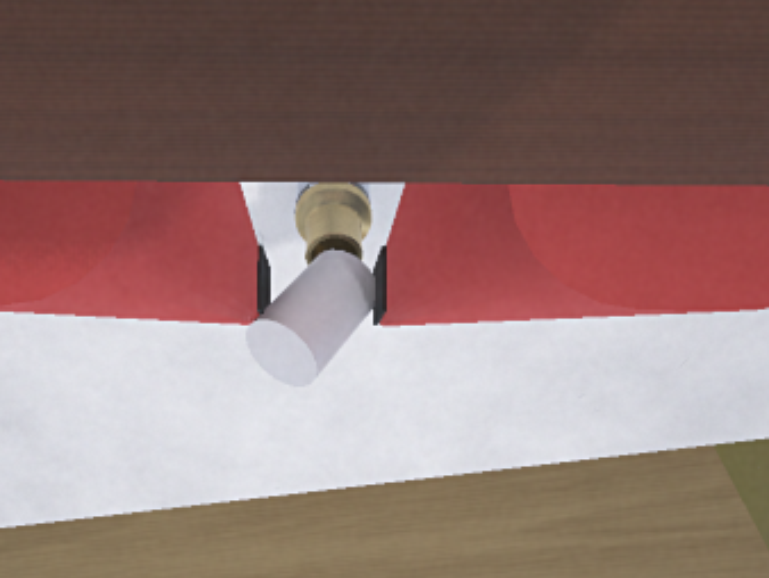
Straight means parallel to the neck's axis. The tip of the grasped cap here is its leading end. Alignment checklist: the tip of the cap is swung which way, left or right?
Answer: right
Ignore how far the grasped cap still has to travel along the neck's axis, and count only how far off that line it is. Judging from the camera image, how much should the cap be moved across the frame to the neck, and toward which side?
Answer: 3 mm toward the left
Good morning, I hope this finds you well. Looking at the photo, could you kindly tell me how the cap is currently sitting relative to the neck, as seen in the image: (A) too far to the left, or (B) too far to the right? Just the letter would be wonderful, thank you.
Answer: B
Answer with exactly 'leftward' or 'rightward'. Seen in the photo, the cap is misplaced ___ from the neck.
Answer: rightward
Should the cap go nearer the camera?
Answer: Yes
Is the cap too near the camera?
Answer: No
